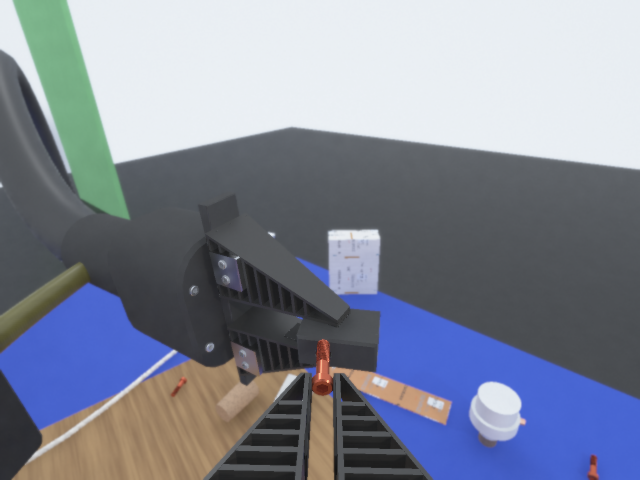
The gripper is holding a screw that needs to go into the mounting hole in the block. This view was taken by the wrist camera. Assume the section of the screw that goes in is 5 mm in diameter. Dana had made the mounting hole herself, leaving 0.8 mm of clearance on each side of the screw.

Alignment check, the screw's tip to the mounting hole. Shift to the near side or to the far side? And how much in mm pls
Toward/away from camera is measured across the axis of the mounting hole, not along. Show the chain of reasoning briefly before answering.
Tip at (323, 344), mounting hole at (323, 354)
Gap along the axis ≈ 1.3 mm
Pushed straight in, it lands at (323, 341)
Its miss has a component of 12.2 px to the near side
Scale that way ≈ 1.79 px/mm
Offset = 12.2 / 1.79 = 6.8 mm
Answer: 6.8 mm to the far side
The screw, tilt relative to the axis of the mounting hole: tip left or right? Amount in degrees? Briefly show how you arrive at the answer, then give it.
Tip at (323, 344)
20 mm back along its center line: (322, 382)
If it were straight, that would be at (312, 384)
The difference has a component of 9.3 px right
At about 2.87 px/mm, that's 9.3 / 2.87 = 3.2 mm
Its tail end leans asin(3.2 / 20) = 9° that way, so its tip points left
Answer: 9 degrees left
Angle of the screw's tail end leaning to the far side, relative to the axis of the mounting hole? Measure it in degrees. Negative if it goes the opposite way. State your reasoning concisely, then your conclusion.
If it were straight, the screw would be seen about 45° from end-on
It's seen about 40° from end-on
Its tail end leans 45 - 40 = 5° to the near side, so its tip points to the far side
Answer: -5
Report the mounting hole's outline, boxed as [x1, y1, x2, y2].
[315, 348, 331, 360]
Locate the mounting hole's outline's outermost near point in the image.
(324, 348)
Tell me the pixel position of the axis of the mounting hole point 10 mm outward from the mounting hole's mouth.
(318, 373)
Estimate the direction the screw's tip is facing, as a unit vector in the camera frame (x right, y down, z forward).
[0.03, -0.42, 0.91]
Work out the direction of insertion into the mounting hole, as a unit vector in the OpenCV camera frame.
[0.20, -0.46, 0.86]
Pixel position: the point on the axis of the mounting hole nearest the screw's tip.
(322, 356)
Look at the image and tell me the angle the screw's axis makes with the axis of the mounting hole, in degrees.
11
